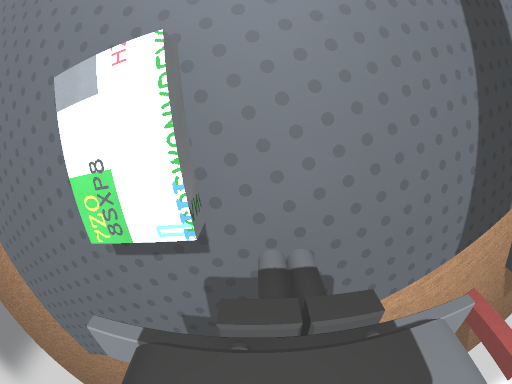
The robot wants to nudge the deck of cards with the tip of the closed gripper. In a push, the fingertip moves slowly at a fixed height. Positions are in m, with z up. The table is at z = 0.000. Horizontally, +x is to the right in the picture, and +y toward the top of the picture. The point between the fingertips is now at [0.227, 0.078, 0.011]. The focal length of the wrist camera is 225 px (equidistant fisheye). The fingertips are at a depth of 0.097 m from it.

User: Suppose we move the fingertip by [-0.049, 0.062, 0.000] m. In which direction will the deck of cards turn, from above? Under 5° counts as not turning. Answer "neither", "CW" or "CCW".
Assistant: CCW

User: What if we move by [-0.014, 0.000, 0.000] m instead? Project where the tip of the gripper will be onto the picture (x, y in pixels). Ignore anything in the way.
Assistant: [254, 261]

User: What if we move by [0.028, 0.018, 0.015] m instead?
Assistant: [363, 242]

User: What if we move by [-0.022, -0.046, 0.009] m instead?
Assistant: [240, 336]

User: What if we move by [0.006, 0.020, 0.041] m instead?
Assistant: [330, 291]

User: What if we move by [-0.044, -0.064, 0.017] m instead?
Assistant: [203, 360]

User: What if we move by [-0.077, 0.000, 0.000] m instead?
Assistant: [129, 254]
